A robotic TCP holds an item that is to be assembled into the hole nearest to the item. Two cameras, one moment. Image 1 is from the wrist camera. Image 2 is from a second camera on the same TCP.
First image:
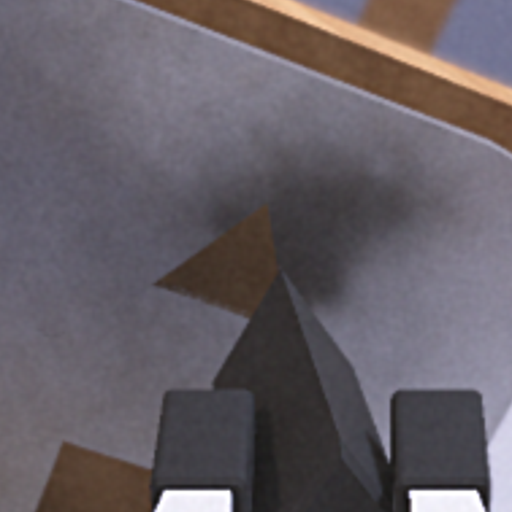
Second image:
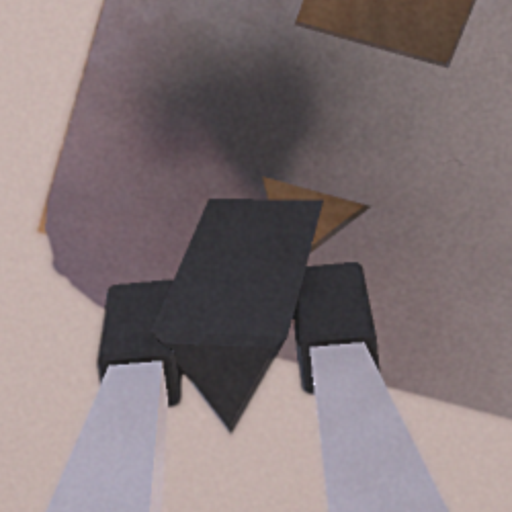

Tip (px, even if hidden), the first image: (280, 335)
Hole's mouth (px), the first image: (235, 274)
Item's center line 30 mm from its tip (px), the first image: (338, 510)
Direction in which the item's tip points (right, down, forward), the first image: [-0.21, -0.59, 0.78]
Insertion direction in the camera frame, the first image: [-0.03, -0.55, 0.84]
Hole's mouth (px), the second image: (306, 218)
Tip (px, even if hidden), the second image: (270, 225)
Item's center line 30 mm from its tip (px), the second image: (223, 366)
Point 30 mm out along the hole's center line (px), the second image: (317, 364)
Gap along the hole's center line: 7 mm
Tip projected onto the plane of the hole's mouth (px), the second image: (269, 197)
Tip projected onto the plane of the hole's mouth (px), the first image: (281, 305)
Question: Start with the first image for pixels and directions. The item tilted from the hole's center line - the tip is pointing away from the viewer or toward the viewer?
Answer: Toward
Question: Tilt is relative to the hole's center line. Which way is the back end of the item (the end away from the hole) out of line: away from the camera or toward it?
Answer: Away from the camera
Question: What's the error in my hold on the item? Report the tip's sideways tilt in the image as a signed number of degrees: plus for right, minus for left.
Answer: -10.7°
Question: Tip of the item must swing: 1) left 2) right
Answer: 2
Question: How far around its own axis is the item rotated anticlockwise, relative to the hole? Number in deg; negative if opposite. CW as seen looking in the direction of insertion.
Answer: 23.1
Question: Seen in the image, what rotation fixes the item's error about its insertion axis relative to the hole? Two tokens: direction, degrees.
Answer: clockwise 23.1
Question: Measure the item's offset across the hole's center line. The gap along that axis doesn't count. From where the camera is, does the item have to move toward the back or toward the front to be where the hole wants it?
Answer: front
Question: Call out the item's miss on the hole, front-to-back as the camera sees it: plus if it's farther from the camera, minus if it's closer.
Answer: +4 mm
